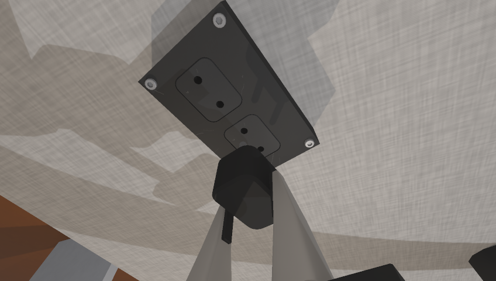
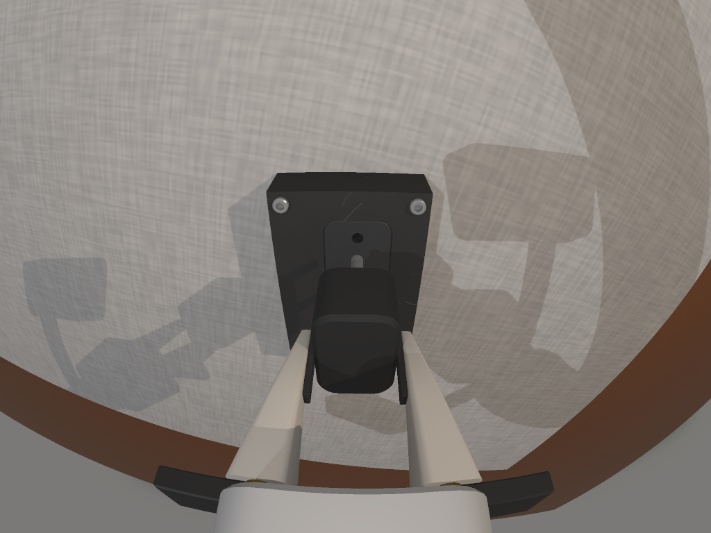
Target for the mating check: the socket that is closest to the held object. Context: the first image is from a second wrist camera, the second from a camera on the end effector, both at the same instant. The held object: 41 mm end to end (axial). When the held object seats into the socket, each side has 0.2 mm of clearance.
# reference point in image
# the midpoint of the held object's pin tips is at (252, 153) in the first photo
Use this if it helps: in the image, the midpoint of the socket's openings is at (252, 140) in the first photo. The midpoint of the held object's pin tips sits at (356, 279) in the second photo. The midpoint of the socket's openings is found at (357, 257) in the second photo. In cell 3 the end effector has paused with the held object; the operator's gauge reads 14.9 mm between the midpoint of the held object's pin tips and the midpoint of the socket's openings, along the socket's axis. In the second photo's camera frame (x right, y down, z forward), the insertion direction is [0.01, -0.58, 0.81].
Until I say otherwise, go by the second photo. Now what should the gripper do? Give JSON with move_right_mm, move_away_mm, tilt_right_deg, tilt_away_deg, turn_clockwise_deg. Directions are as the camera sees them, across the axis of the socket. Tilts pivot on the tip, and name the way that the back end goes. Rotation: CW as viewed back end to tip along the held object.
{"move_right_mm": 0.0, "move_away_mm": -0.1, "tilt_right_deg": 0, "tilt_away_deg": 0, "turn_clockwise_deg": 0}
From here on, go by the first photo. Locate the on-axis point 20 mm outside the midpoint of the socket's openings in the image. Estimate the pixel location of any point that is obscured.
(252, 158)
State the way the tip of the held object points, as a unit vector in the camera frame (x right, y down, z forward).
[0.01, -0.58, 0.81]
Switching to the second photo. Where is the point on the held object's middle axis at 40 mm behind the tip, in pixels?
(355, 360)
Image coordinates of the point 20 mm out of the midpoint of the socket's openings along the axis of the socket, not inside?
(356, 287)
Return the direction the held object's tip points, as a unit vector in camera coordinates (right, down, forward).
[0.01, -0.58, 0.81]
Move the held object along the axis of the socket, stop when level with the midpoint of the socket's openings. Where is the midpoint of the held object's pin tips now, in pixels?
(357, 257)
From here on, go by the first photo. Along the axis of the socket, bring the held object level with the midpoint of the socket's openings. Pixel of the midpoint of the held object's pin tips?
(252, 140)
